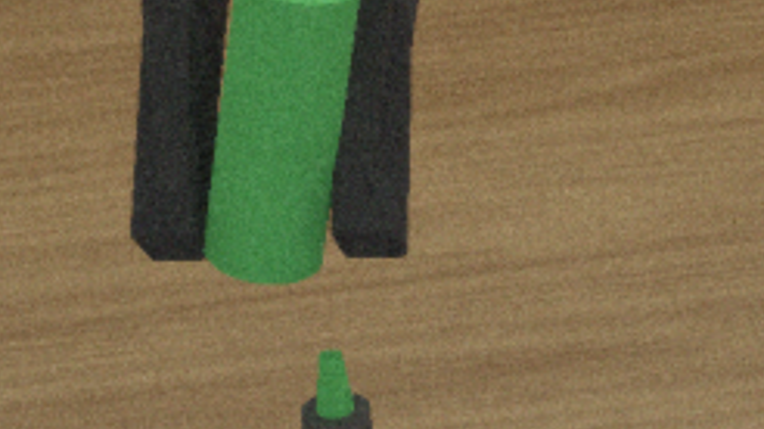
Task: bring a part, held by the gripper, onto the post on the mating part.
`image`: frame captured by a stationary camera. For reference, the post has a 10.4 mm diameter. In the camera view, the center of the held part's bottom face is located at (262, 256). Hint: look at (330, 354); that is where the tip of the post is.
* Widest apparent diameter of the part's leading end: 120 px
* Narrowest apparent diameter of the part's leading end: 56 px
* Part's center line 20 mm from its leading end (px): (280, 117)
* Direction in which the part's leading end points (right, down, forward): [-0.13, 0.92, 0.37]
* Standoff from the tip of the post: 16 mm
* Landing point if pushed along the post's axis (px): (273, 369)
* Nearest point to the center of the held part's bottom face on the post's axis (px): (320, 242)

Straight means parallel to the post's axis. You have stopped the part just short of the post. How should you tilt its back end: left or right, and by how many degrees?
Left, 12°

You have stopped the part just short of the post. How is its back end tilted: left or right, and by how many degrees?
Right, 12°

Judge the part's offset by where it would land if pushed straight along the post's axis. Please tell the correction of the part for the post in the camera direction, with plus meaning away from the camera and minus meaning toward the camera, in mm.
+3 mm

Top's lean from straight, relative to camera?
3° toward the camera.

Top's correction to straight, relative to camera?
3° away from the camera.
